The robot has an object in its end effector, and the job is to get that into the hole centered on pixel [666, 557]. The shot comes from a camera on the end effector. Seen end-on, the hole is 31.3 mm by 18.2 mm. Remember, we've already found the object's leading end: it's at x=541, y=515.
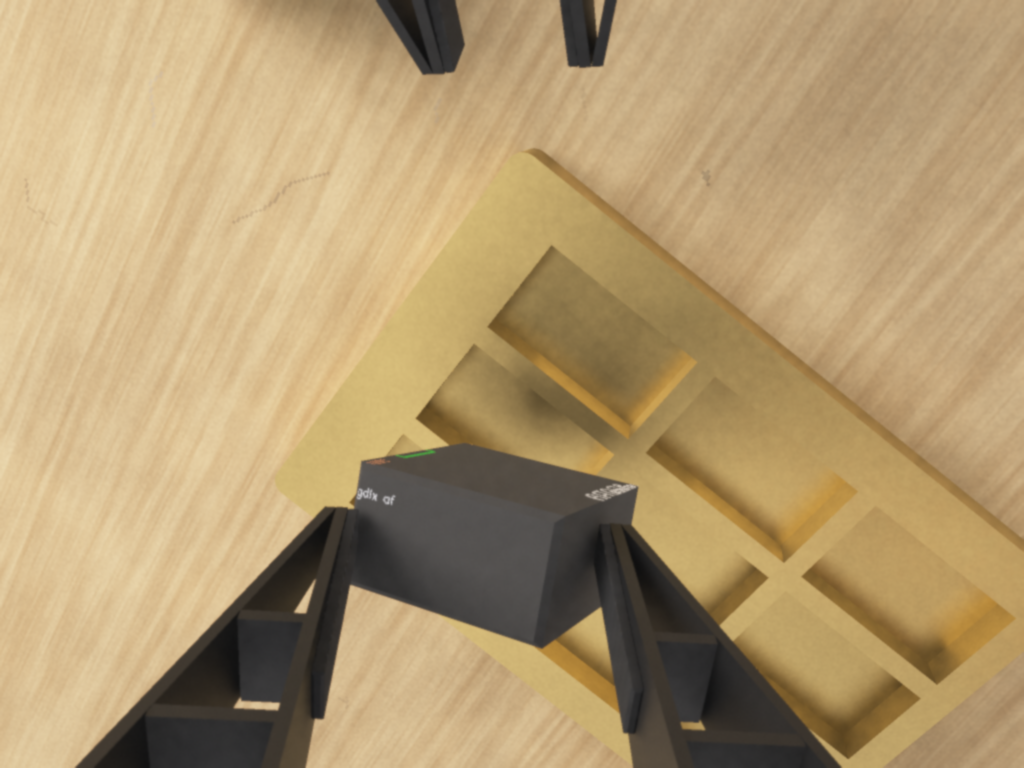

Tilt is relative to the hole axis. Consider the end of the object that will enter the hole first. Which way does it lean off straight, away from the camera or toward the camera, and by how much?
Away from the camera, 12°

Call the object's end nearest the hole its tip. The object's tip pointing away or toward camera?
away

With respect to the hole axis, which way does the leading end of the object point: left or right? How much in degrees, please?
17° right

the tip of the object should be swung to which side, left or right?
left

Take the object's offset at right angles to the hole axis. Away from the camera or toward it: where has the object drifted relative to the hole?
Toward it

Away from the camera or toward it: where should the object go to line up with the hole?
Away from it

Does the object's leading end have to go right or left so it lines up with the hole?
right

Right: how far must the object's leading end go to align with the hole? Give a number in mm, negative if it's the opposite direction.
22.1

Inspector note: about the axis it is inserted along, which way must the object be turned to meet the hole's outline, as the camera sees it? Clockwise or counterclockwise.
clockwise

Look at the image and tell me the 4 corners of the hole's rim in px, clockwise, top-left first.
x=631, y=468, x=769, y=577, x=700, y=643, x=567, y=538

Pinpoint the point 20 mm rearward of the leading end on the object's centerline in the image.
x=487, y=535

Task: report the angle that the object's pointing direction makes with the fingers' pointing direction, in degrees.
35

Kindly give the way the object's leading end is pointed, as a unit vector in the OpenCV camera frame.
[0.41, -0.02, 0.91]

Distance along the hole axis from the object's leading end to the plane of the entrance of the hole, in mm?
17.4 mm

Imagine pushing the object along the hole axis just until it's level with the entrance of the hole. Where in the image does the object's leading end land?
x=555, y=474

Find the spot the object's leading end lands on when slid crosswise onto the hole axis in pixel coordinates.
x=664, y=606
